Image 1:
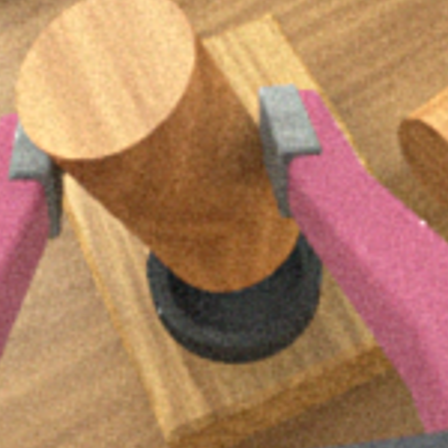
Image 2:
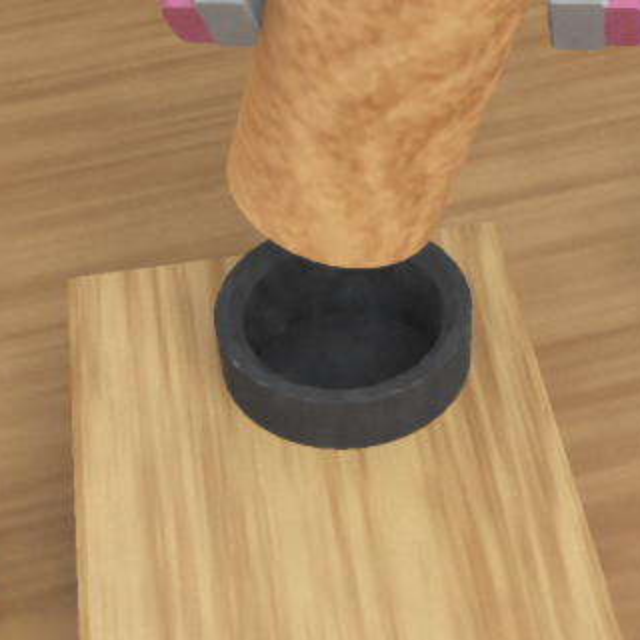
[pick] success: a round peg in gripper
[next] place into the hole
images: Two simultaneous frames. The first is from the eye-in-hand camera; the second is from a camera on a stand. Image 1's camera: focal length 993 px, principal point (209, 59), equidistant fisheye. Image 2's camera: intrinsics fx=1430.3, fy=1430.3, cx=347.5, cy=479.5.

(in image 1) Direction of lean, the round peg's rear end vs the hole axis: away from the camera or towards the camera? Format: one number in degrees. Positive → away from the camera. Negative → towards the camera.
-1.0
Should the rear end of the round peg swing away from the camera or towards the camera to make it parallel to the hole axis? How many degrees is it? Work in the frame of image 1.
away, 1.0°
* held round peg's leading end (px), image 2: (335, 186)
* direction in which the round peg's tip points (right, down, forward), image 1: [0.35, 0.52, 0.78]
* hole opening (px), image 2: (342, 304)
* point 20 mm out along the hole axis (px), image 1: (230, 225)
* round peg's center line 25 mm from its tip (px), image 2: (381, 42)
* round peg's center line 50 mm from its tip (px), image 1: (127, 100)
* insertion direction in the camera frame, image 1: [0.06, 0.59, 0.81]
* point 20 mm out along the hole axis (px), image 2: (335, 203)
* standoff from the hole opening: 23.0 mm
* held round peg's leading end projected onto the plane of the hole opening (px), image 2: (343, 304)
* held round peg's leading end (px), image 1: (229, 219)
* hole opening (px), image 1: (234, 265)
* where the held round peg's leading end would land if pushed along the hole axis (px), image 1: (234, 266)
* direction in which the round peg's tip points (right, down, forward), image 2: [-0.24, 0.57, 0.79]
